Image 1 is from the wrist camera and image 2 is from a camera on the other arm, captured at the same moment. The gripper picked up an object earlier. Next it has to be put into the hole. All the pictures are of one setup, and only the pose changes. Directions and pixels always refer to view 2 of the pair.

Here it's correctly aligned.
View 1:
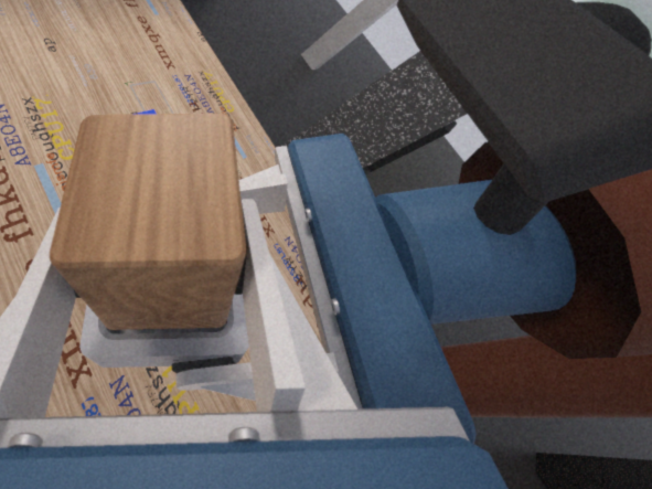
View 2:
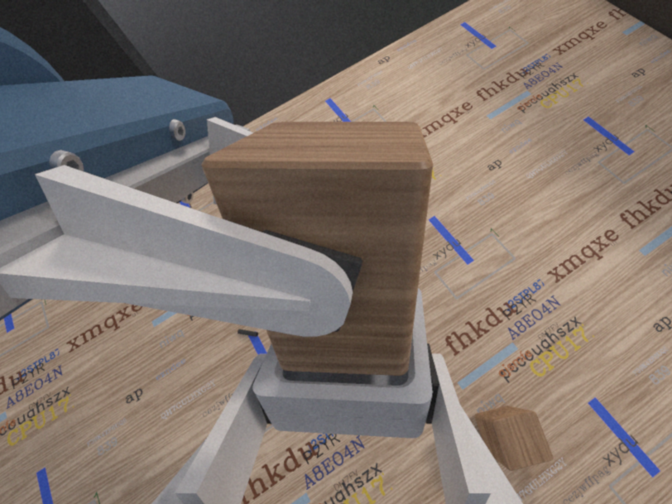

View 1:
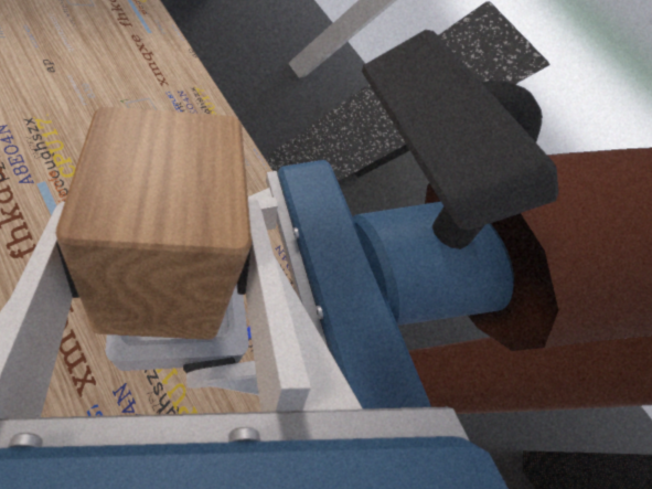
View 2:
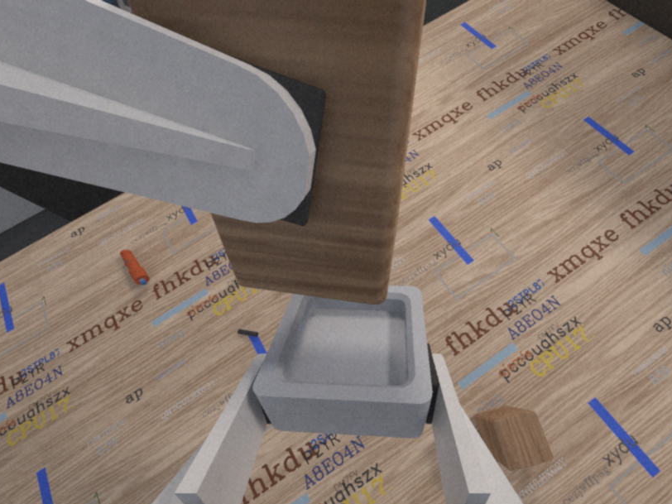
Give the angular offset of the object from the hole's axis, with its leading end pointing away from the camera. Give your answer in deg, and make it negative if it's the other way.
4

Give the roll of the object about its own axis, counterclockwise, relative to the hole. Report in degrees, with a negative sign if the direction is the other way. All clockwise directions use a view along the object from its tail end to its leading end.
-4

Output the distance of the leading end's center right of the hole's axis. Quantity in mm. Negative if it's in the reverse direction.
-4.7

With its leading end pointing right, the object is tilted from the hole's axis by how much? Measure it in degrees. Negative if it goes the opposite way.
-3

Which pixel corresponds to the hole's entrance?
[350, 330]

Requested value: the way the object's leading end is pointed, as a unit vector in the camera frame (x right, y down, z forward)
[-0.06, 0.71, 0.70]

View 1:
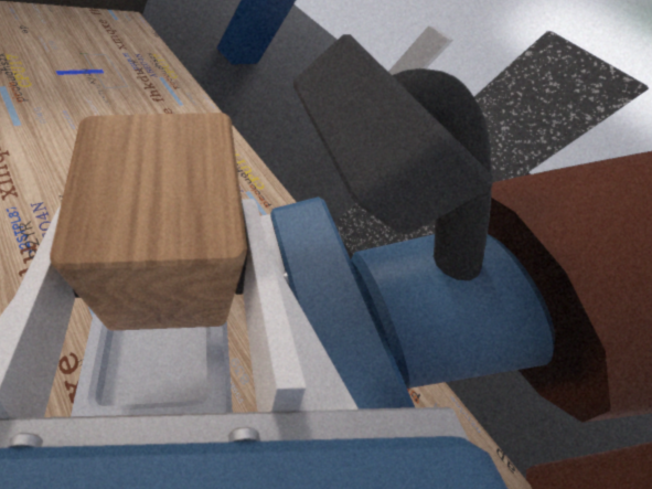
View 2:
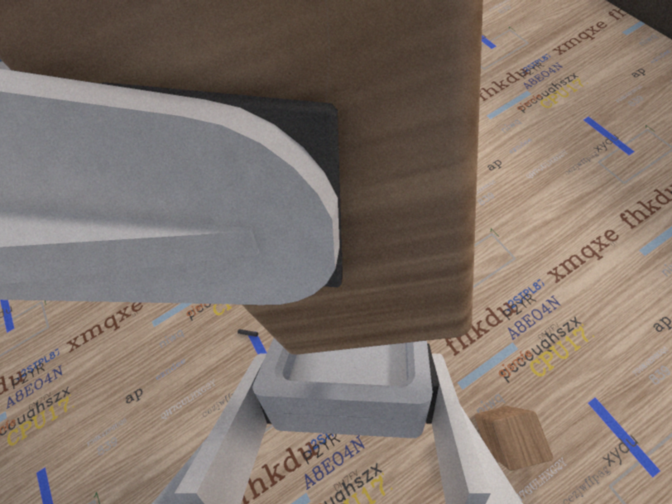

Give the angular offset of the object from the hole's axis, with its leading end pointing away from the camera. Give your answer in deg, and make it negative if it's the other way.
8

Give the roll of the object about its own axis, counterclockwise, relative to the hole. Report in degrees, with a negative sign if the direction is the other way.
1

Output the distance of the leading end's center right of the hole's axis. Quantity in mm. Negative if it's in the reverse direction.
8.2

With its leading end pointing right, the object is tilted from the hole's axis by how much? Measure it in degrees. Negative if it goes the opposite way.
14

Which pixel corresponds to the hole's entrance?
[350, 330]

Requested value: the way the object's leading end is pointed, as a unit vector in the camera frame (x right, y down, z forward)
[0.24, 0.63, 0.74]

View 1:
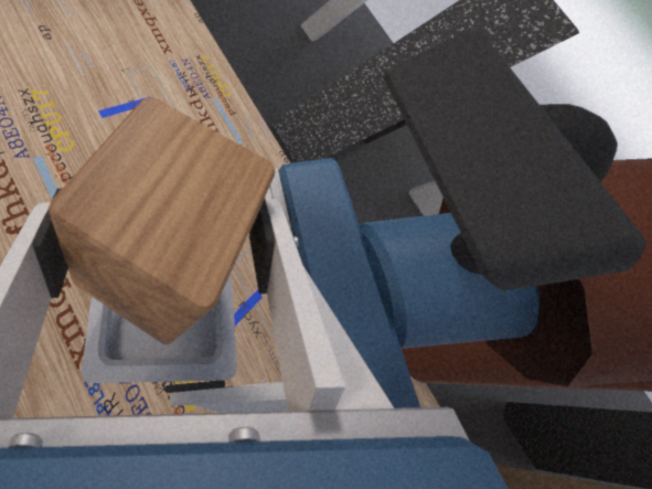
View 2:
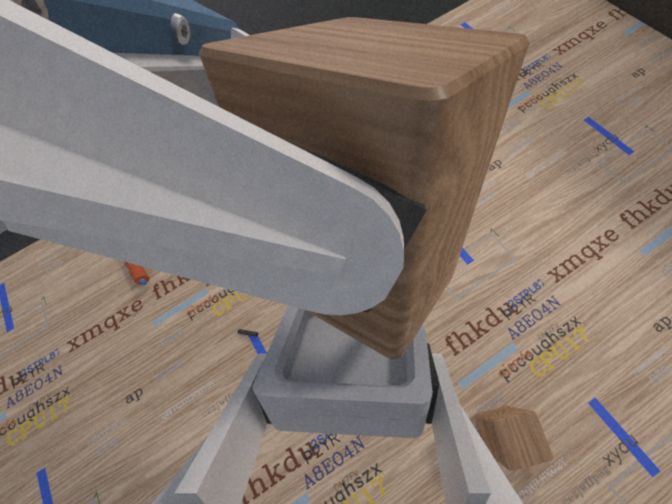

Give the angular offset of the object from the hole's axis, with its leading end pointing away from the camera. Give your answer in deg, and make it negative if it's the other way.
10

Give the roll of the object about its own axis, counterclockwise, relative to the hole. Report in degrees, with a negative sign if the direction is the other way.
-29

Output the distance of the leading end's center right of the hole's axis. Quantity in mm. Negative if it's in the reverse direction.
9.1

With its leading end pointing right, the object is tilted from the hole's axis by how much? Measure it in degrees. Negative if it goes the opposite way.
0

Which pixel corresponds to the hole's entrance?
[350, 330]

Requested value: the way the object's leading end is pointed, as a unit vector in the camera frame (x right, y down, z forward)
[-0.01, 0.63, 0.78]

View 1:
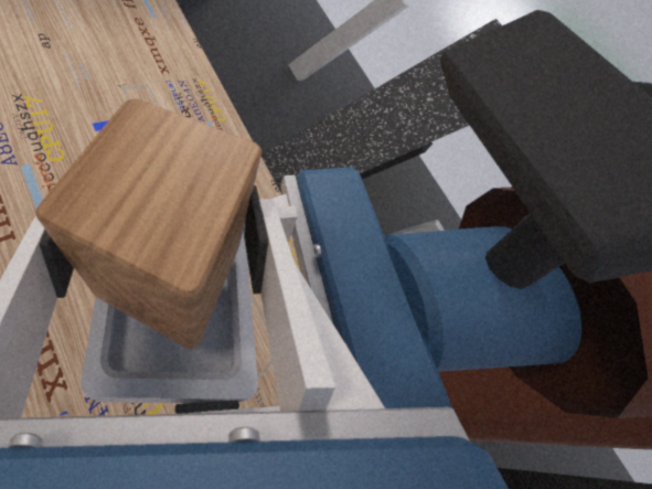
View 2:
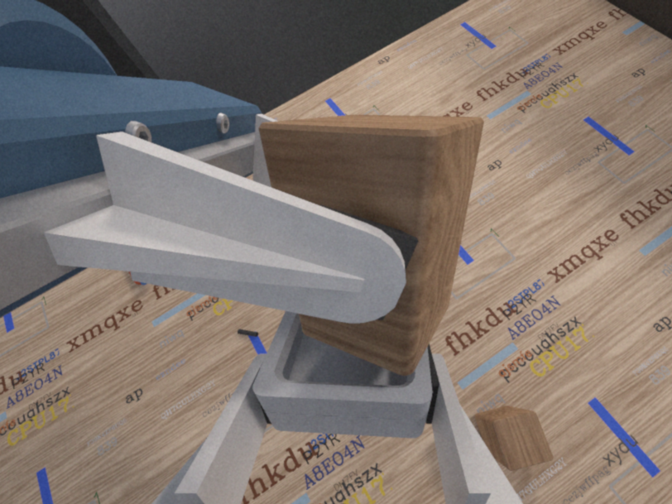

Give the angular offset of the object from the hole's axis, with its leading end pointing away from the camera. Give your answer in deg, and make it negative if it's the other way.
-5

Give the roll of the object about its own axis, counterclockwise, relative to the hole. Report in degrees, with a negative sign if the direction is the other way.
-25

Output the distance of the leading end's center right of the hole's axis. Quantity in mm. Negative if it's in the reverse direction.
10.7

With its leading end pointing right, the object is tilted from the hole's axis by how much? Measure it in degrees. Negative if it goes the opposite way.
0

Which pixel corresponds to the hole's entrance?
[350, 330]

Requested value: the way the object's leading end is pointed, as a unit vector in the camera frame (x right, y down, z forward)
[0.01, 0.81, 0.59]
